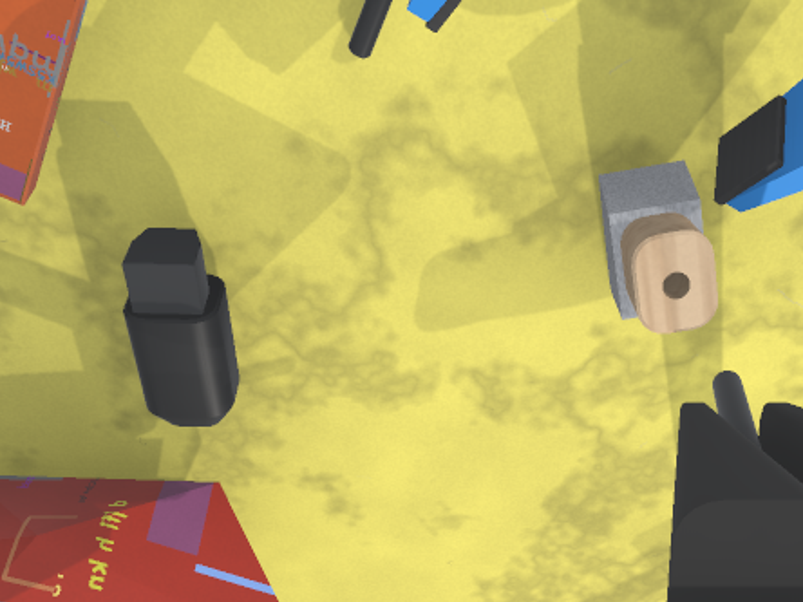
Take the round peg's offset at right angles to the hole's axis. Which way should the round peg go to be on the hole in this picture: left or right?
left
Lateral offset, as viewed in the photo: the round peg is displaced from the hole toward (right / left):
Right
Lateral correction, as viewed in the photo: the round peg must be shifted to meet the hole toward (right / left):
Left
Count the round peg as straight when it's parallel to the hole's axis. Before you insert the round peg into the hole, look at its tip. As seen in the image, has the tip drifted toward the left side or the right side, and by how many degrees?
The right side, 8 degrees
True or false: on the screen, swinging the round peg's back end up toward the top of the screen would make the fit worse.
True
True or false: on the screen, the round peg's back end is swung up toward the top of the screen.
True
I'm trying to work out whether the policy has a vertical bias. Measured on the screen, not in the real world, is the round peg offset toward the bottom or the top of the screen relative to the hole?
Bottom
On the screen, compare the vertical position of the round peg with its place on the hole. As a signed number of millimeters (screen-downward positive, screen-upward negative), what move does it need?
-7.4 mm
